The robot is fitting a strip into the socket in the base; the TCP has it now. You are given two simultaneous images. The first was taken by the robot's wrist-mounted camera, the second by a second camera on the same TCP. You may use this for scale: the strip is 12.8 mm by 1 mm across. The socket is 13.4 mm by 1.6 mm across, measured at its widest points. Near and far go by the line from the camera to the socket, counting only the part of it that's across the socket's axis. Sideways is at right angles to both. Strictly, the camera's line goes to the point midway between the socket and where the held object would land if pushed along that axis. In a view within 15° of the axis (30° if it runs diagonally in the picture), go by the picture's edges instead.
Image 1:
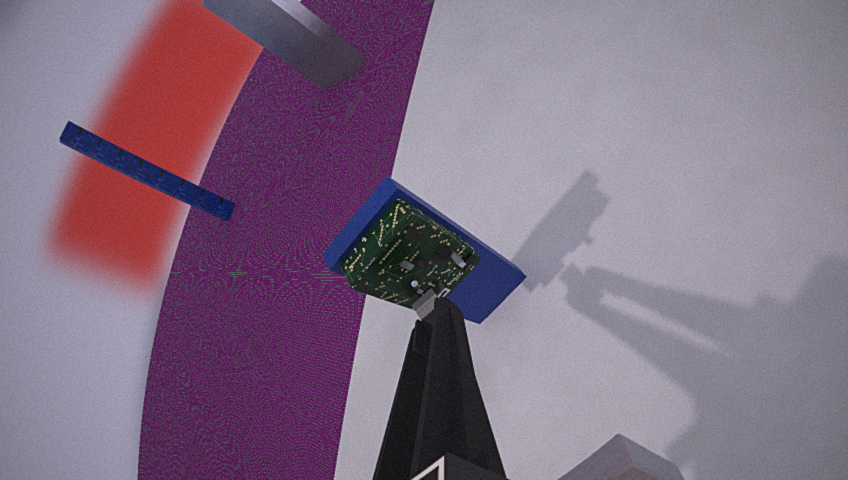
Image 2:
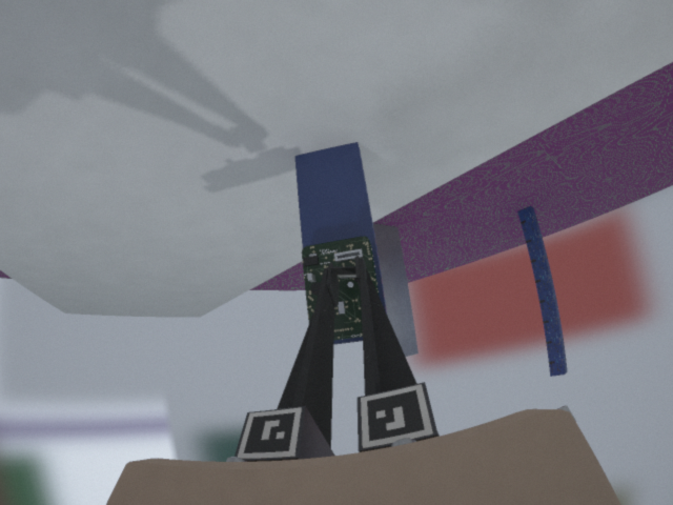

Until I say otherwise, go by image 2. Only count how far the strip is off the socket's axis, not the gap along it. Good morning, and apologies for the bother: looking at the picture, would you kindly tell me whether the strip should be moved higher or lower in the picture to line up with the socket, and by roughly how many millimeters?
Higher, by 13.6 mm
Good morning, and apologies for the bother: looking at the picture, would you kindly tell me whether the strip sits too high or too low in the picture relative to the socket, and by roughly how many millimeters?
Too low, by 13.6 mm
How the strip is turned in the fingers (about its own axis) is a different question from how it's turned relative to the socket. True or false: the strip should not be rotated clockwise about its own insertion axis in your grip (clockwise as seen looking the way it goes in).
True
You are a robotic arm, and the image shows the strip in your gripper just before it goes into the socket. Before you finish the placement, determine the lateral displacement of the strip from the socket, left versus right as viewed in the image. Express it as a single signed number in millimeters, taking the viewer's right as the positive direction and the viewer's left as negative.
+2.2 mm
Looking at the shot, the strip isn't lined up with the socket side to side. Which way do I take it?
Left
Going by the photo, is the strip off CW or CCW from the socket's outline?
It's off 8.3° CW.
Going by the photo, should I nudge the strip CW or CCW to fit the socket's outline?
Nudge it 8.3° CCW.
